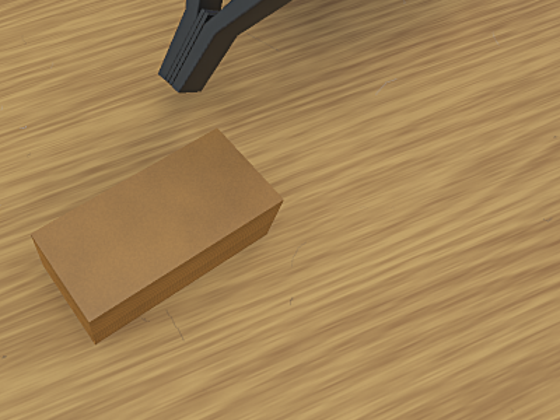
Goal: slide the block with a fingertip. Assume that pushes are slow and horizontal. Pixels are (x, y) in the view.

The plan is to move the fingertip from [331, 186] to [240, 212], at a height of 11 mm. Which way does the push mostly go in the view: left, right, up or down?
left

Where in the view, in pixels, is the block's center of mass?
[157, 234]

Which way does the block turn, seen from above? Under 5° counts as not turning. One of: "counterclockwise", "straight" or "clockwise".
straight
